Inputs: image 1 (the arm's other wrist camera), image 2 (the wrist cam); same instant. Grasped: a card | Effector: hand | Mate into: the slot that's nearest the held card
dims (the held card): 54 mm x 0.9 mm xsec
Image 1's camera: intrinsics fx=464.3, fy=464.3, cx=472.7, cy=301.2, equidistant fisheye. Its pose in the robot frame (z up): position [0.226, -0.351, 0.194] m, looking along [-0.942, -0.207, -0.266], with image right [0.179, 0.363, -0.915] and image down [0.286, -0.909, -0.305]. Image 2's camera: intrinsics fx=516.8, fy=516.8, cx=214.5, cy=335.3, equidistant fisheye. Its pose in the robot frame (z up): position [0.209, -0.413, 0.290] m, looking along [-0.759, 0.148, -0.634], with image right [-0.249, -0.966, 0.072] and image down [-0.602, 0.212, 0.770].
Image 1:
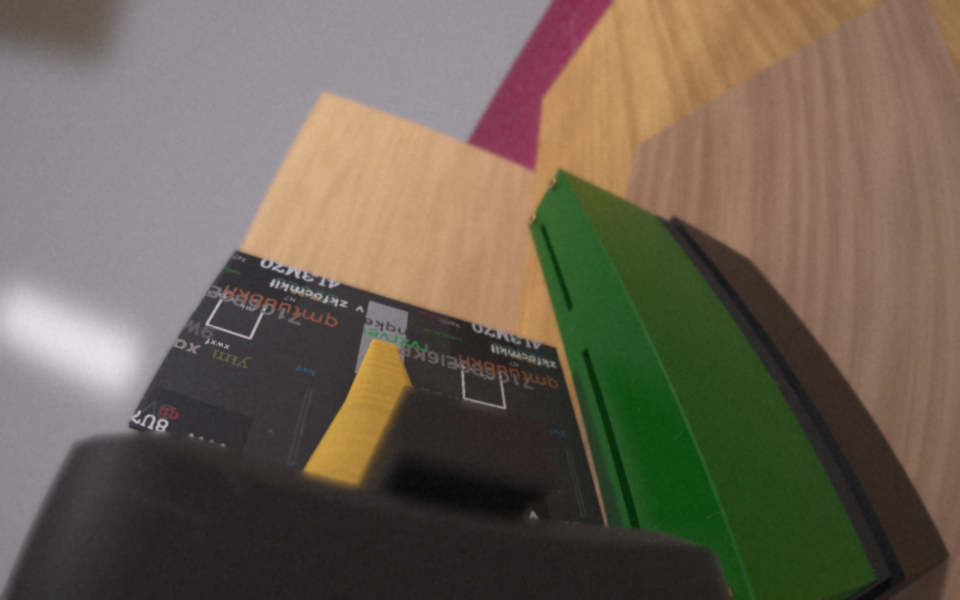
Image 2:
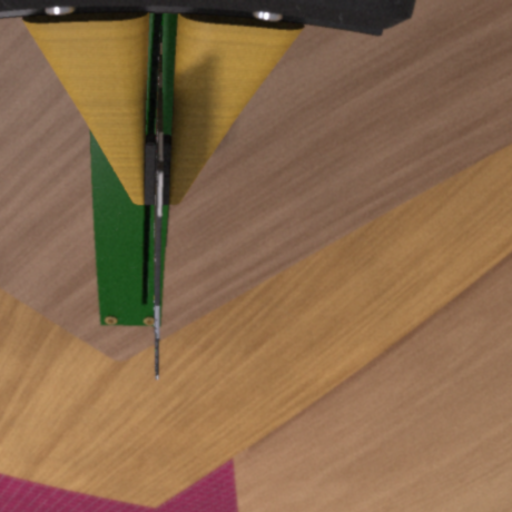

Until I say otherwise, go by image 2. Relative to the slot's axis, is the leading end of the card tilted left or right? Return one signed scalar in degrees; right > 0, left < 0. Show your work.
Leading end at (157, 105)
50 mm back along its center line: (157, 189)
If it were straight, that would be at (154, 192)
The difference has a component of 2.5 px right
At about 4.17 px/mm, that's 2.5 / 4.17 = 0.6 mm
Its back end leans asin(0.6 / 50) = 1° that way, so its leading end points left
Final answer: -1
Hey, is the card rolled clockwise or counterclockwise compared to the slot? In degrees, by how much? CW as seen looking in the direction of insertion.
Counterclockwise, 1°
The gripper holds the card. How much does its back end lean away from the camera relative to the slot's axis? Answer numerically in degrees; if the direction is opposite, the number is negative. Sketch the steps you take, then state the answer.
If it were straight, the card would be seen about 25° from end-on
It's seen about 24° from end-on
Its back end leans 25 - 24 = 1° toward the camera, so its leading end points away from the camera
Final answer: -1
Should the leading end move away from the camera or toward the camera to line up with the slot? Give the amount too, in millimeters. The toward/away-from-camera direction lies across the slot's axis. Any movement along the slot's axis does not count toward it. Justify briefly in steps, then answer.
Image 2: leading end at (157, 105), slot at (153, 92)
Image 1: leading end at (578, 425), slot at (607, 431)
Let g be the gap along the axis, d the offset away from image 2's camera, and s the offset to the right in image 2
s ≈ 1.7 mm
In image 2 it looks 4.0 mm out along the axis: 0.4 g + 0.92 d - 0.01 s = 4.0
In image 1 it looks 7.0 mm out along the axis: 0.81 g + 0.41 d + 0.42 s = 7.0
Solving: g = 7.1 mm, d = 1.3 mm
Final answer: Toward, 1.3 mm
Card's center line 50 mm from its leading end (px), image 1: (360, 373)
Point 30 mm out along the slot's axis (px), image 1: (491, 403)
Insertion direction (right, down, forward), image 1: [0.91, 0.30, 0.27]
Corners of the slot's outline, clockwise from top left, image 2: (154, 12), (162, 13), (153, 163), (145, 163)
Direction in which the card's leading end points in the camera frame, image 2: [-0.09, -0.76, 0.64]
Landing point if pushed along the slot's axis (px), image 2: (158, 96)
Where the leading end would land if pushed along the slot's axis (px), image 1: (602, 431)
